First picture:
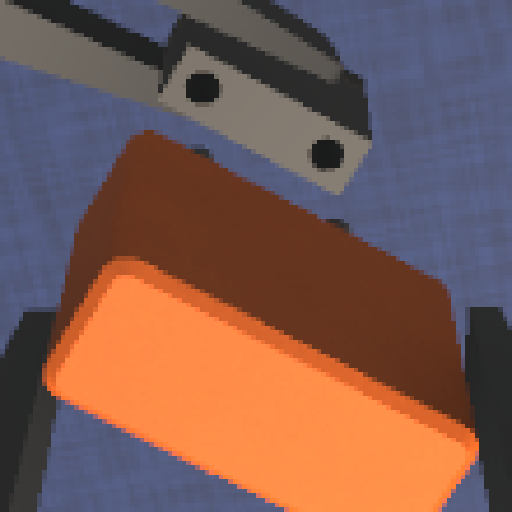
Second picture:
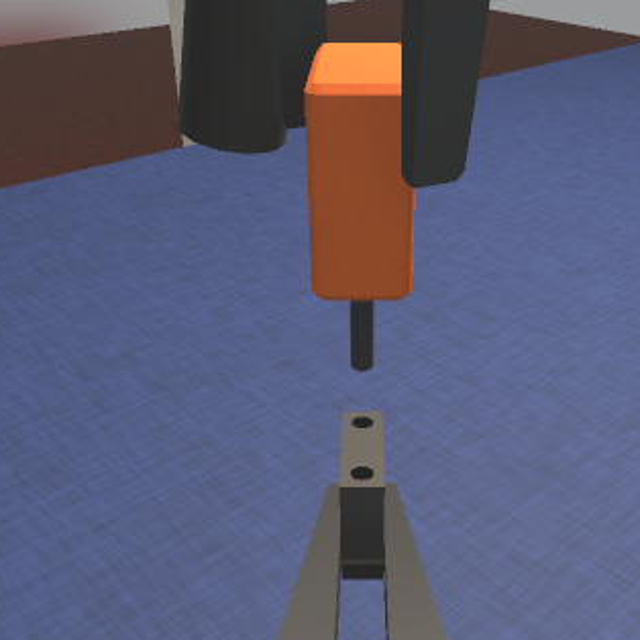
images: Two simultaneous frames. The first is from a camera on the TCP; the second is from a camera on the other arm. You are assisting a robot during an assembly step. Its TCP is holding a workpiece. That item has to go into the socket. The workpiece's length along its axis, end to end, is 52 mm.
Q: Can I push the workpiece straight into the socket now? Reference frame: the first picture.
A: Yes. It's lined up and straight, so slide it straight in.

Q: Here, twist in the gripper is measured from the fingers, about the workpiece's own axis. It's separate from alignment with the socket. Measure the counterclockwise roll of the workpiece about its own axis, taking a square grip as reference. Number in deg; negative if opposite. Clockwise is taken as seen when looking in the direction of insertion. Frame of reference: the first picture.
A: -30.1
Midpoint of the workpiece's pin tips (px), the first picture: [265, 197]
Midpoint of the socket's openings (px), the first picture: [265, 121]
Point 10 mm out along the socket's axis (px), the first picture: [265, 150]
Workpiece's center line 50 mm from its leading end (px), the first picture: [262, 408]
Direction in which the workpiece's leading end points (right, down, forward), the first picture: [0.00, -0.35, 0.94]
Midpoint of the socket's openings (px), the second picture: [362, 446]
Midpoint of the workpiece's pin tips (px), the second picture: [362, 343]
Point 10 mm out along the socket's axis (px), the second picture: [362, 406]
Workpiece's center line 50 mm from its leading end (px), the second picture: [361, 72]
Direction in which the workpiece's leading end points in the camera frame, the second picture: [0.00, 0.85, 0.53]
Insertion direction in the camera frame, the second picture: [0.00, 0.85, 0.52]
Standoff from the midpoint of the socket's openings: 2.4 cm
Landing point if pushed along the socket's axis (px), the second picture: [362, 446]
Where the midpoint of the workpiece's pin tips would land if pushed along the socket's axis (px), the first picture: [265, 121]
